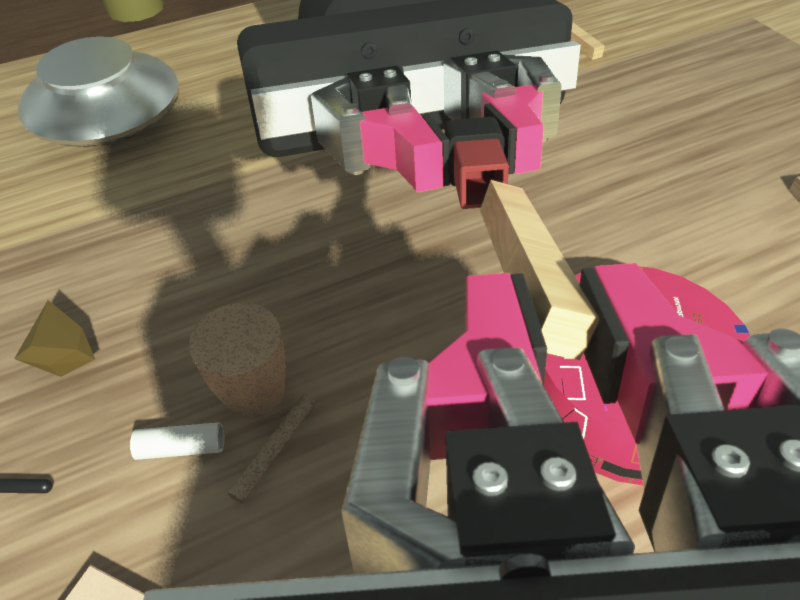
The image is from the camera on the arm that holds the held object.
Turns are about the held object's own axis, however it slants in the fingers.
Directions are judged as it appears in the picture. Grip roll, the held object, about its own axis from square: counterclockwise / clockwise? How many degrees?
Clockwise, 19.3°
